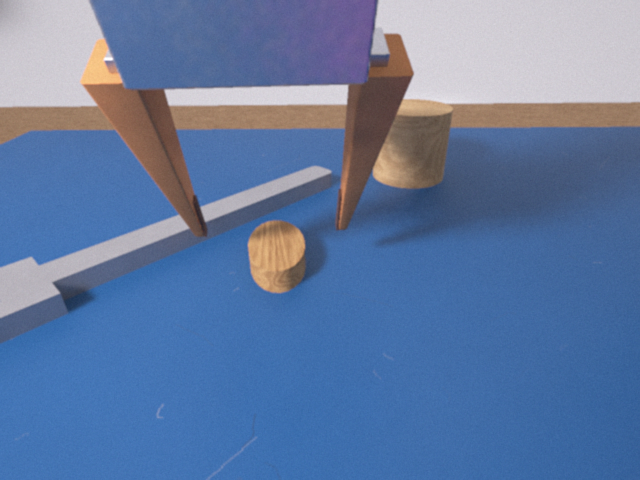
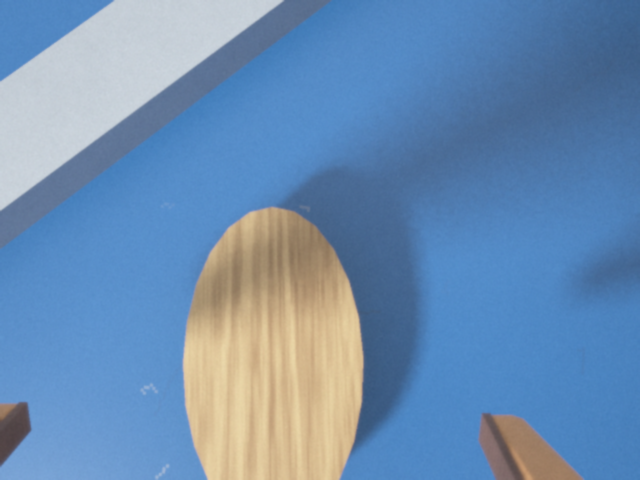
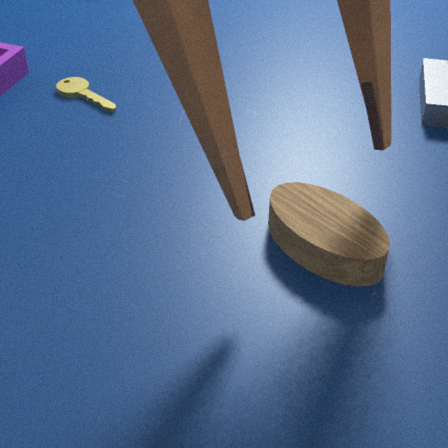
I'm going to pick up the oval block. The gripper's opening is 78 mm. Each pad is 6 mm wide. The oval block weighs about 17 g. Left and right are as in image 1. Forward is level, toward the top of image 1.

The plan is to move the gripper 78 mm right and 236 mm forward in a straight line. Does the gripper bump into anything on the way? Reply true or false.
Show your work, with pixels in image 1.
Path of the gripper's tip: (272, 230) to (364, 125)
Height above the table: 31 mm to 31 mm
After 145 mm, a finger hits the wooden cylinder at (388, 149).
Answer: true
